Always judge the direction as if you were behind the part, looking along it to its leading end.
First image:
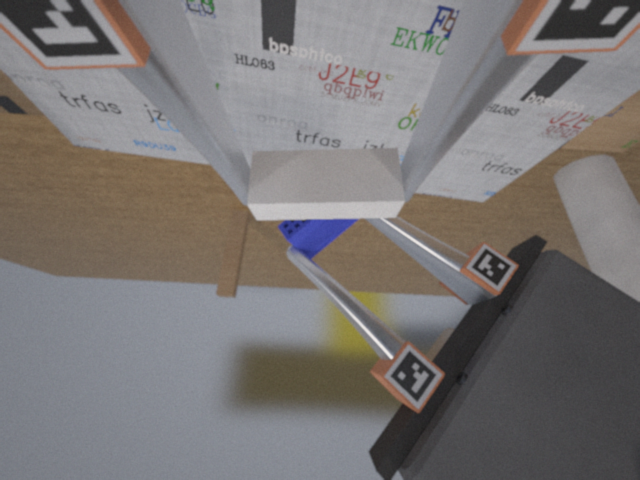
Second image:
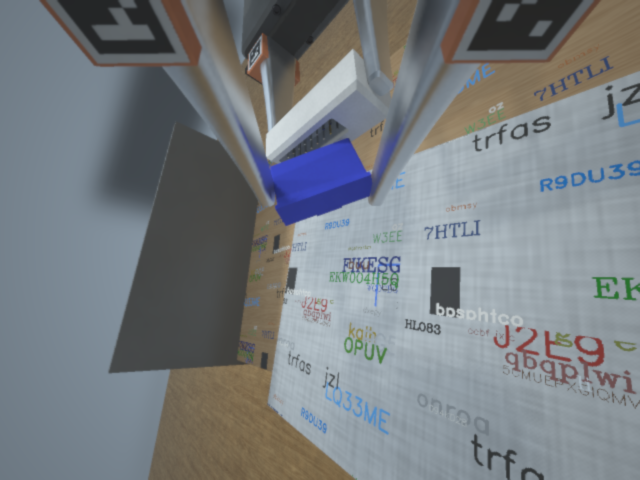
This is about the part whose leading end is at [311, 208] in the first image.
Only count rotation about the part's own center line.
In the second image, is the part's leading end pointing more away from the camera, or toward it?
Away
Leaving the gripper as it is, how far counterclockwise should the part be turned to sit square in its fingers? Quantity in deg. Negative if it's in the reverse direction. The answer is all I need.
-14
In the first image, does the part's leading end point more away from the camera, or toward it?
Toward
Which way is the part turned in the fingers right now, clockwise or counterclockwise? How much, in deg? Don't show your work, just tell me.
Counterclockwise, 14 degrees
